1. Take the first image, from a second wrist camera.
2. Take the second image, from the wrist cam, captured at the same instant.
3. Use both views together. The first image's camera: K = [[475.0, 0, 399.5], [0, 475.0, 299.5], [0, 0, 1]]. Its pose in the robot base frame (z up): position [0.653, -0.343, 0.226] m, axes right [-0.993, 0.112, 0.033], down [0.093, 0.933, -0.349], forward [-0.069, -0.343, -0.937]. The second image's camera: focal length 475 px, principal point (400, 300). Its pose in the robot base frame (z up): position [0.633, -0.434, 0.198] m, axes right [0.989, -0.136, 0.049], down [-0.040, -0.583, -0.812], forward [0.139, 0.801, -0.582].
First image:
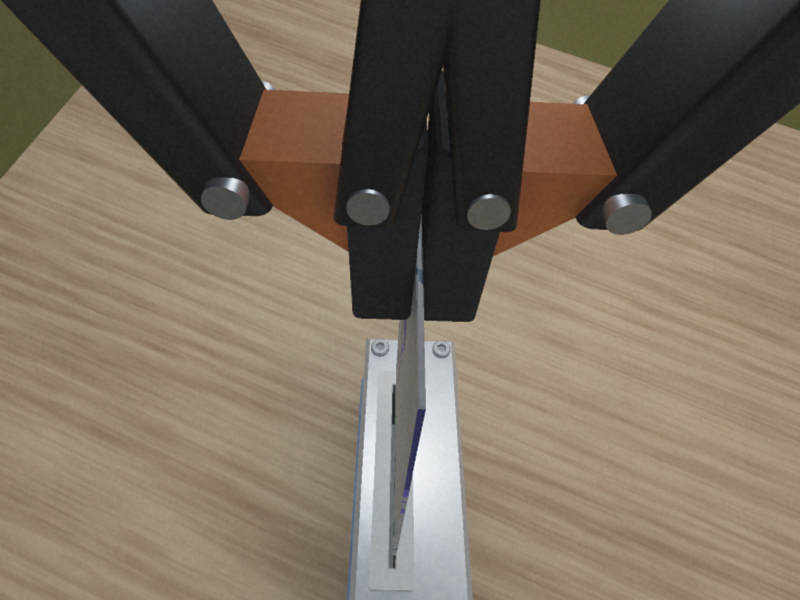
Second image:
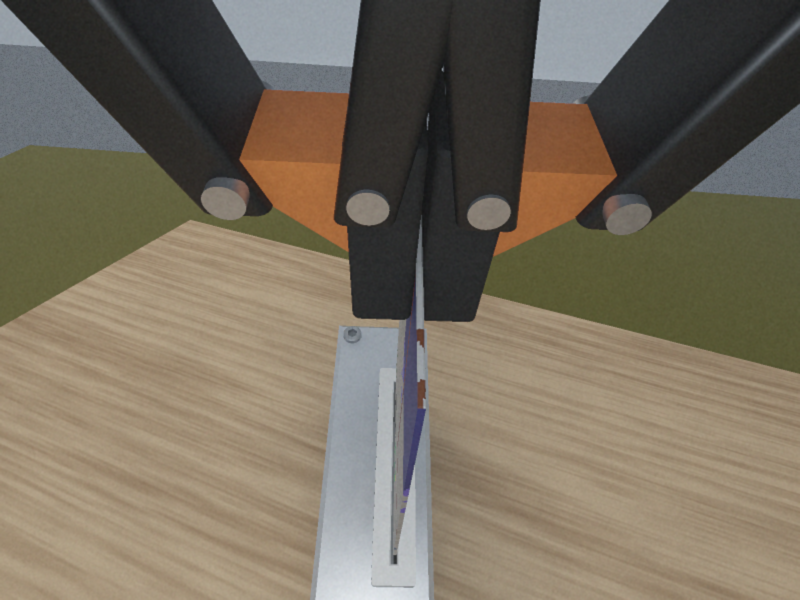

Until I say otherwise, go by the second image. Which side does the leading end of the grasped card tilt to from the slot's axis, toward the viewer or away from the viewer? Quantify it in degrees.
0 degrees

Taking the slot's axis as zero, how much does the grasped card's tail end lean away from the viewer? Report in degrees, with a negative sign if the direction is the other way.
0
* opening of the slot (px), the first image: (393, 465)
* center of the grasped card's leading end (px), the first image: (396, 448)
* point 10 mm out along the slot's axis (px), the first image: (394, 453)
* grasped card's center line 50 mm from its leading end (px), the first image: (405, 358)
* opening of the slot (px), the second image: (395, 462)
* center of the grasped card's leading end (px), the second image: (396, 448)
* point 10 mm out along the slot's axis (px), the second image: (396, 450)
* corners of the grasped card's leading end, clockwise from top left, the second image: (396, 368), (398, 368), (396, 549), (392, 549)
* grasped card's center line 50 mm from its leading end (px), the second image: (405, 358)
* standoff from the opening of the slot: 13 mm
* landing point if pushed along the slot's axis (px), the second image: (394, 463)
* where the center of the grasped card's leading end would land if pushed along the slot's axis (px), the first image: (394, 464)
